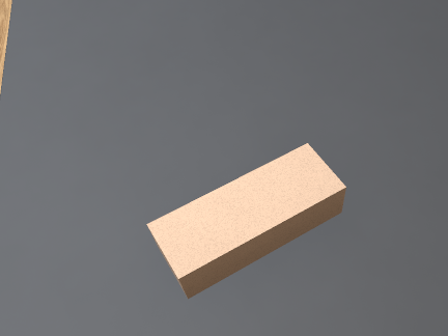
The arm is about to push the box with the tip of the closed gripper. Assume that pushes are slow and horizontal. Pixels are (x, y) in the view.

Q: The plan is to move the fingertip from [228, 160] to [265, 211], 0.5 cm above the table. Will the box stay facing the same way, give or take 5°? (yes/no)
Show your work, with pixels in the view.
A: In the view, it goes mostly down.
The center of mass is at [250, 218]. Projected to the push's height, it's at [251, 226].
The push's line passes right of the center of mass.
Pushing down, right of the center of mass, turns it clockwise.
Answer: no
